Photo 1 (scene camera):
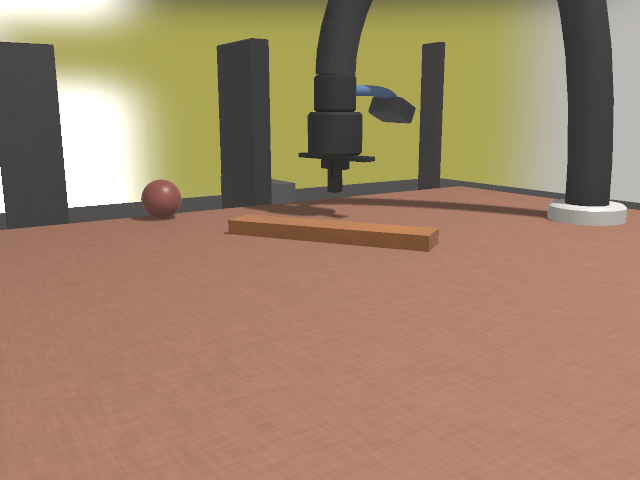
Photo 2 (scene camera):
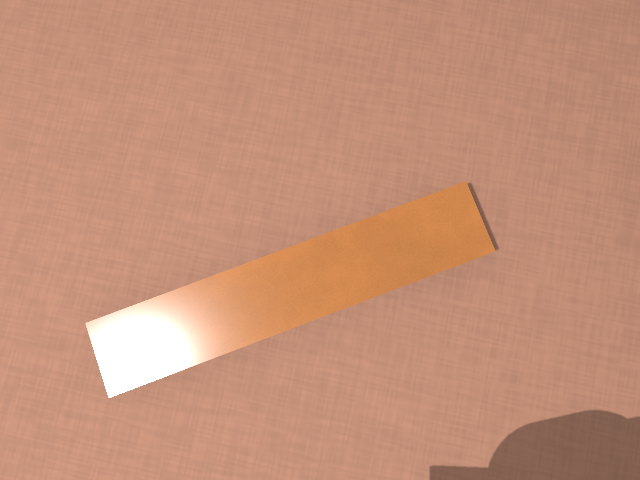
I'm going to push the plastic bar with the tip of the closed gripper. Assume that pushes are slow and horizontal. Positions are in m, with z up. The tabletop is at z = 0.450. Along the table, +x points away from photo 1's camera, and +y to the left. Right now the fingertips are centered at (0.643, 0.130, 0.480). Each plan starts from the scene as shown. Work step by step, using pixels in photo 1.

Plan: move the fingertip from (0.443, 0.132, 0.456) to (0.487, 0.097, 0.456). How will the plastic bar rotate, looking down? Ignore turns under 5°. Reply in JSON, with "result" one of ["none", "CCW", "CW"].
Center of mass: (329, 231)
Path: (337, 241) to (368, 232)
Looking along the push, its line passes 0.033 m right of the center of mass.
Pushing on the right turns it counterclockwise.
Answer: {"result": "CCW"}

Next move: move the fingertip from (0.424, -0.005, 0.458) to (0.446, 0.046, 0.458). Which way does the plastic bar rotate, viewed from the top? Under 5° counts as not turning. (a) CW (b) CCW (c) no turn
Center of mass: (329, 231)
Path: (479, 243) to (423, 239)
The line of the push goes through the center of mass.
That leaves almost no lever to turn it.
Answer: c
